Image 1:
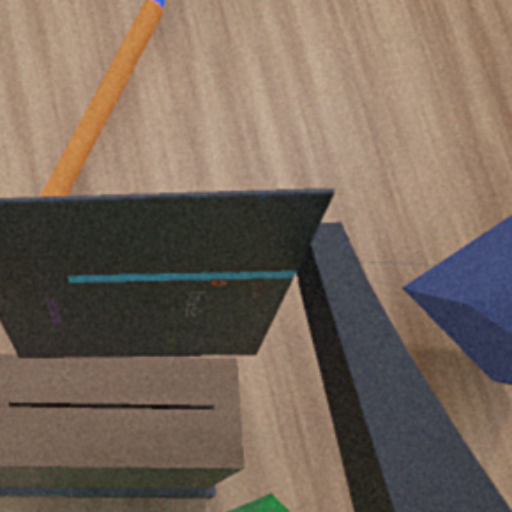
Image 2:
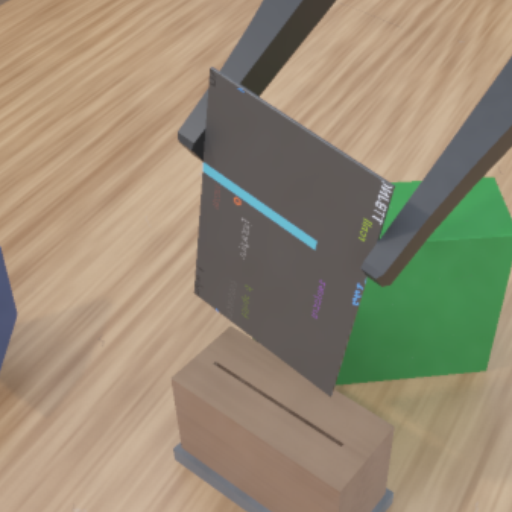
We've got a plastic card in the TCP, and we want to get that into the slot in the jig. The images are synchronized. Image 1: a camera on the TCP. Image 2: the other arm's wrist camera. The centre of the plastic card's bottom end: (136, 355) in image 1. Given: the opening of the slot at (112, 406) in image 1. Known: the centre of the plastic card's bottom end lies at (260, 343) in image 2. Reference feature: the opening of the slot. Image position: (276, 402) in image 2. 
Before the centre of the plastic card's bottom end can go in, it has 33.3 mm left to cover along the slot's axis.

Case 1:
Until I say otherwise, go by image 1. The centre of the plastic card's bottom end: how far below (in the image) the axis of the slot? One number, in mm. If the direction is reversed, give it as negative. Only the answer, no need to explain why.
-4.6
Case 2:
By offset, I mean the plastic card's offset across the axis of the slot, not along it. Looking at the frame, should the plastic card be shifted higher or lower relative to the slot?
Lower
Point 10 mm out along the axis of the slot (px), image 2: (275, 383)
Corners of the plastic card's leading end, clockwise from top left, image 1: (25, 354), (250, 351), (250, 355), (25, 358)
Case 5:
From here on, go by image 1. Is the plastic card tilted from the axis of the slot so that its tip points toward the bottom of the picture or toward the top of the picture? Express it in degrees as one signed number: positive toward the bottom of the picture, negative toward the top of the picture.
-1
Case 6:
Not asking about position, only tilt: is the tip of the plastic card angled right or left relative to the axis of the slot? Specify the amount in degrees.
Right, 9°
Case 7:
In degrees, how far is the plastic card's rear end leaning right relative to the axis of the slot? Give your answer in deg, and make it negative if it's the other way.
-9
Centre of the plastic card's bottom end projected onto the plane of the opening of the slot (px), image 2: (263, 409)
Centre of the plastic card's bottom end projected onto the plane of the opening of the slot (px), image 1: (117, 389)
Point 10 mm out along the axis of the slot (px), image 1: (117, 397)
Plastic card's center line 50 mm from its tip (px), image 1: (135, 282)
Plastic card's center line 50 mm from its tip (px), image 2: (280, 230)
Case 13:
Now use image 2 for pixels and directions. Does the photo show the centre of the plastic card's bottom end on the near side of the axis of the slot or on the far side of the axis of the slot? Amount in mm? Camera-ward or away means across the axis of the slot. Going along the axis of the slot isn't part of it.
Near side, 2.5 mm
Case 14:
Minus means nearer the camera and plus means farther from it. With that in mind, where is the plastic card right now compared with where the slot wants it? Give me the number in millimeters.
-2.5 mm
